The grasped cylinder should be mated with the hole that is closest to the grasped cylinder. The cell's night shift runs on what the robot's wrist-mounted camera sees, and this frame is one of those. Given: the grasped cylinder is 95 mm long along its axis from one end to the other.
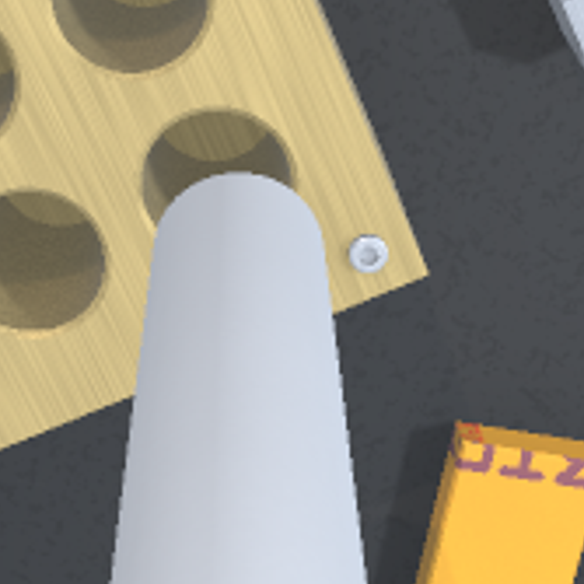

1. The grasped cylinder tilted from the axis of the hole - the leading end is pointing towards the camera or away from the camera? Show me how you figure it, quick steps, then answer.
If it were straight, the grasped cylinder would be seen about 20° from end-on
It's seen about 23° from end-on
Its tail end leans 23 - 20 = 3° away from the camera, so its leading end points towards the camera
Answer: Towards
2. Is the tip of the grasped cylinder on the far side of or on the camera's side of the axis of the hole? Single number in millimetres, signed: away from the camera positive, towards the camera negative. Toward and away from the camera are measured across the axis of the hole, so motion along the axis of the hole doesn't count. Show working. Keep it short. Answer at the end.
Leading end at [238, 253], hole at [216, 186]
Gap along the axis ≈ 30.5 mm
Pushed straight in, it lands at [233, 163]
Its miss has a component of 21.8 px towards the camera
Scale that way ≈ 8.41 px/mm
Offset = 21.8 / 8.41 = 2.6 mm
Answer: -2.6
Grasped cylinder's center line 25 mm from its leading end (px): [238, 372]
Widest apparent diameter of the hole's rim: 151 px
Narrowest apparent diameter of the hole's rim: 144 px
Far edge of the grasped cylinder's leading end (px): [241, 329]
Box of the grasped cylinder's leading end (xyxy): [153, 173, 323, 329]
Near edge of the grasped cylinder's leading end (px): [235, 173]
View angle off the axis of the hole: 17 degrees
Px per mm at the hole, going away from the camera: 8.4
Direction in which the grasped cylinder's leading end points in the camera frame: [0.00, -0.39, 0.92]
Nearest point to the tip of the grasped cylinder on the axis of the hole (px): [218, 279]
